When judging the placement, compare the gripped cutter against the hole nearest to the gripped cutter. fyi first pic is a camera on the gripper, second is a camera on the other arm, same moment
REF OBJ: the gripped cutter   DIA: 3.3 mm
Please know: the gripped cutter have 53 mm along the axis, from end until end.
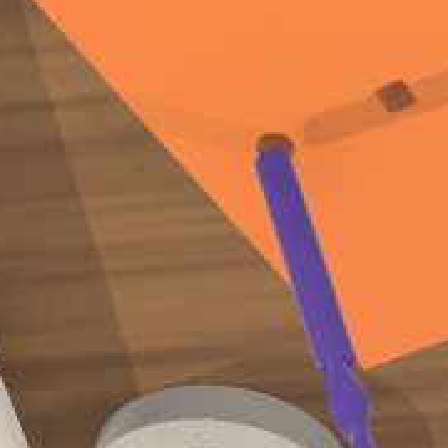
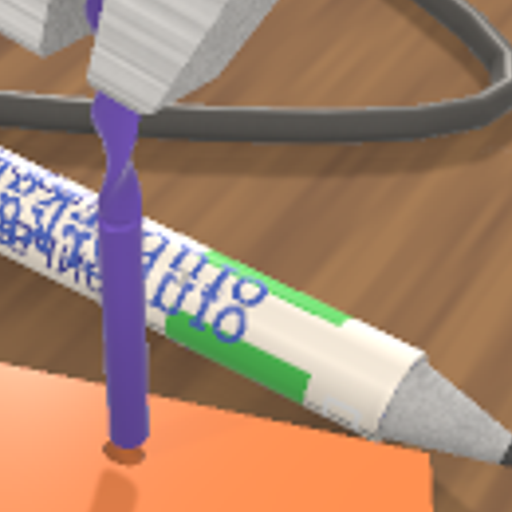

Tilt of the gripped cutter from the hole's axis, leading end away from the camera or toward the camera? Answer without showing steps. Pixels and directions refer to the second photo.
Away

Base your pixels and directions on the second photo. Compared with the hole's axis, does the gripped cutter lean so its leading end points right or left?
Right
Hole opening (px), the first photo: (275, 147)
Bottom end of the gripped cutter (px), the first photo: (272, 159)
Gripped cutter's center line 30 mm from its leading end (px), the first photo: (357, 425)
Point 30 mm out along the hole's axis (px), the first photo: (227, 403)
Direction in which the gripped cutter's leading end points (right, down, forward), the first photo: [-0.30, -0.75, 0.59]
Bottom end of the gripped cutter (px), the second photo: (129, 435)
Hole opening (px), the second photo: (123, 452)
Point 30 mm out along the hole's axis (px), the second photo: (221, 113)
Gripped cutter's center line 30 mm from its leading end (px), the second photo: (116, 146)
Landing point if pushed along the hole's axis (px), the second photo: (124, 451)
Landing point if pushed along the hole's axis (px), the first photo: (274, 147)
